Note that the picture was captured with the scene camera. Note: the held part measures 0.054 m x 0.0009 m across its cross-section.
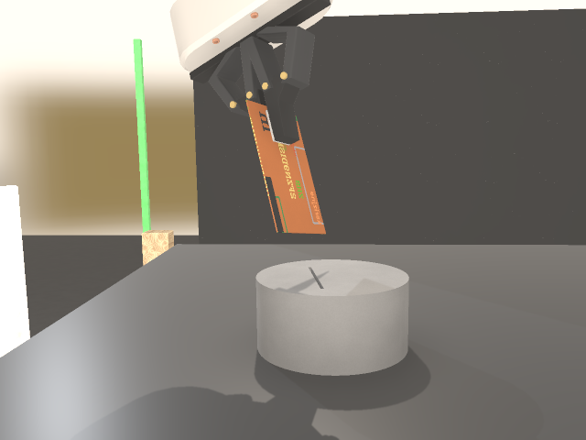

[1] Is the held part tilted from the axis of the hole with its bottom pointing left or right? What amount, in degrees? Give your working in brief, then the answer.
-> Bottom at [302, 233]
50 mm back along its center line: [284, 159]
If it were straight, that would be at [302, 153]
The difference has a component of 18.1 px left
At about 1.59 px/mm, that's 18.1 / 1.59 = 11.4 mm
Its top leans asin(11.4 / 50) = 13° that way, so its bottom points right
Final answer: 13 degrees right
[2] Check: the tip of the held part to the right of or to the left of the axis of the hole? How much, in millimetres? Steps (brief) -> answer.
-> Bottom at [302, 233], hole at [315, 277]
Gap along the axis ≈ 25.4 mm
Pushed straight in, it lands at [303, 272]
Its miss has a component of 12.2 px left
Scale that way ≈ 1.6 px/mm
Offset = 12.2 / 1.6 = 7.6 mm
Final answer: 7.6 mm left
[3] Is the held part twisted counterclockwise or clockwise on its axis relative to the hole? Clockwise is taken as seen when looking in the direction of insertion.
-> Clockwise
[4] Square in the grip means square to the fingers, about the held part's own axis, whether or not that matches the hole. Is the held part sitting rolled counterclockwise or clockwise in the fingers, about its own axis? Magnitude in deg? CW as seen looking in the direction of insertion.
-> 0 degrees
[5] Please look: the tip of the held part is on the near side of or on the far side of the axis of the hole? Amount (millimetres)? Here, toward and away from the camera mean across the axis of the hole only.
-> Hard to tell from this view: somewhere between 9.0 mm to the far side and 21.0 mm to the far side. A closer look or another angle would help.
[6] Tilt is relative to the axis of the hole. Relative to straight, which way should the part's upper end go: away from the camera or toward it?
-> Its upper end should go toward the camera.
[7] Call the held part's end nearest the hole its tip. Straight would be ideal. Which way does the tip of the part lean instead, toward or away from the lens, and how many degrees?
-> Toward the lens, 20°
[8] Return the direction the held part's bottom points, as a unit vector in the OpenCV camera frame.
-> [0.23, 0.95, -0.20]
